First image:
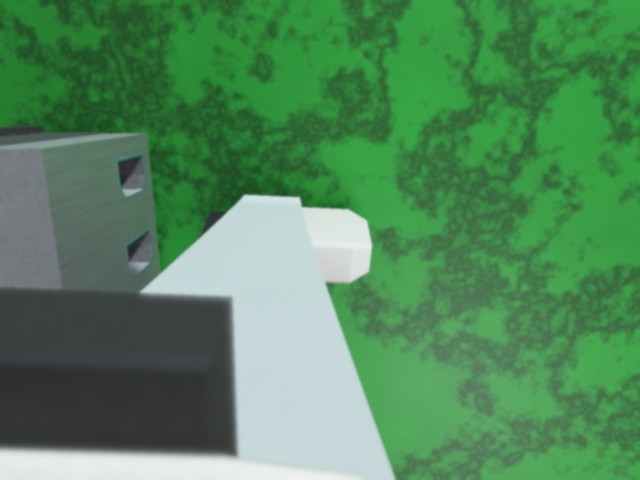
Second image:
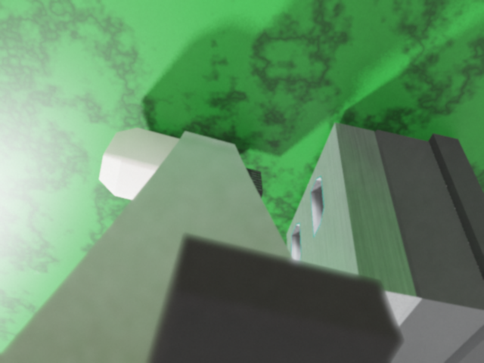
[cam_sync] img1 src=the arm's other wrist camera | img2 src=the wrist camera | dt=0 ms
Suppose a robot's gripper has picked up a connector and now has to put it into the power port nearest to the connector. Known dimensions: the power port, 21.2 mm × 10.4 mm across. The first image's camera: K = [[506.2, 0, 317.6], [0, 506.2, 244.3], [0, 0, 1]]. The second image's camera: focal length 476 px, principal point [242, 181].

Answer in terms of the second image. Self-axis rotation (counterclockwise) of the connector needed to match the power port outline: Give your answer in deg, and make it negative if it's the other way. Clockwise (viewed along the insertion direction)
-13
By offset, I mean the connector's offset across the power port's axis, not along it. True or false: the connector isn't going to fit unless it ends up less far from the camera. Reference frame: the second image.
True
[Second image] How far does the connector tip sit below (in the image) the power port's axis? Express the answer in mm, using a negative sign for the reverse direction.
1.1
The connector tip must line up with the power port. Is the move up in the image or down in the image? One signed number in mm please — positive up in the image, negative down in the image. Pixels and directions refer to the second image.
1.1
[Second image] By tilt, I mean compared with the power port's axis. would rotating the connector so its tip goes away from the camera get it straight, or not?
no
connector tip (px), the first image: [205, 238]
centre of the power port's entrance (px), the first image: [140, 253]
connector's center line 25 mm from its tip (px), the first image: [284, 242]
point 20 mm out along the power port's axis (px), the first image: [205, 252]
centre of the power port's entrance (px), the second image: [317, 202]
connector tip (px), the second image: [257, 193]
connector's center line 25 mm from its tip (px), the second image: [186, 175]
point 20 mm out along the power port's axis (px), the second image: [259, 190]
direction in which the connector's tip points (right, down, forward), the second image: [0.96, 0.25, 0.14]
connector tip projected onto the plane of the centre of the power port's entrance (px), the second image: [313, 205]
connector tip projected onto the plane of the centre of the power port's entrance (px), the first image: [142, 239]
